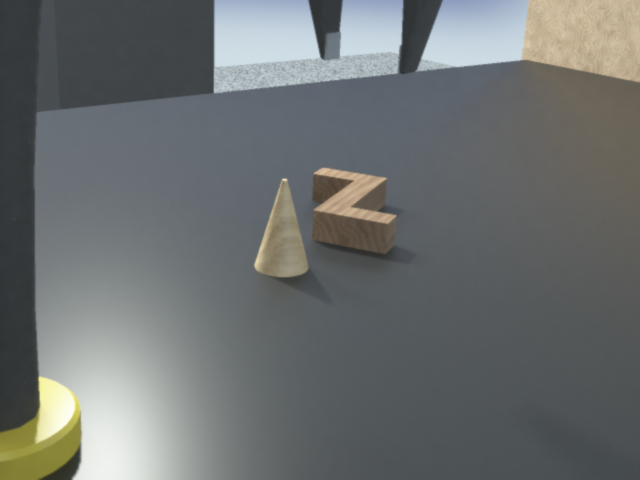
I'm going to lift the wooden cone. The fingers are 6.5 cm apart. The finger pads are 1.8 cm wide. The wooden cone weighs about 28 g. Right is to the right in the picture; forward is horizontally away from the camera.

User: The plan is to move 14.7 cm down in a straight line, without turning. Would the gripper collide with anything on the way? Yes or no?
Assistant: No
